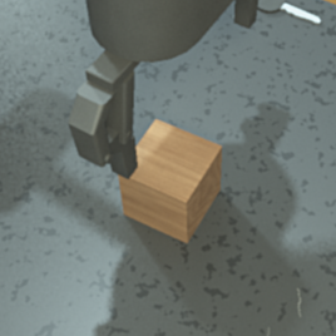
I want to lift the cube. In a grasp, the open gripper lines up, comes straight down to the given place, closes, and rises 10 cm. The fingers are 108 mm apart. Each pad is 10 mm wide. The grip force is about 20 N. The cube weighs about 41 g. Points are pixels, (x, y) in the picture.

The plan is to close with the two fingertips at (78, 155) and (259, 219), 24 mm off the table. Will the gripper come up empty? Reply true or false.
false
